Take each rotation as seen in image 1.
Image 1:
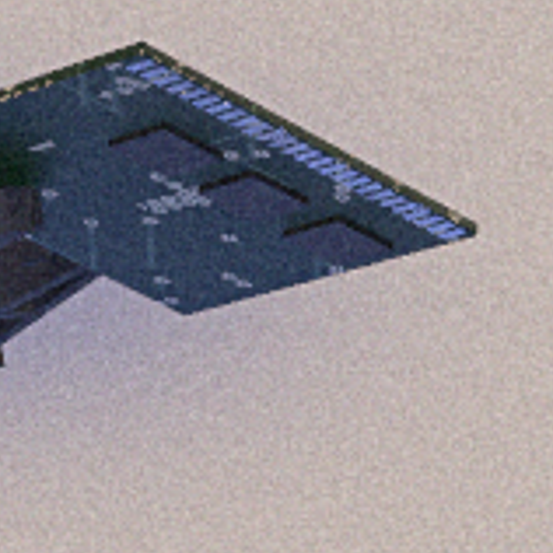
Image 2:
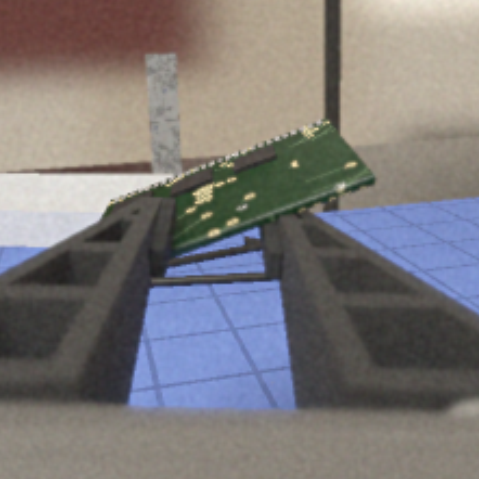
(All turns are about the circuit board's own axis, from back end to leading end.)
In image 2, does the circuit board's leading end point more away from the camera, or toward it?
Away
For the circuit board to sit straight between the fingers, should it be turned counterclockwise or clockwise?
Counterclockwise
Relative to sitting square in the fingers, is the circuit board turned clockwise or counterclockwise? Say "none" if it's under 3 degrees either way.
Clockwise
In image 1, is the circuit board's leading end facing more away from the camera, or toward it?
Toward
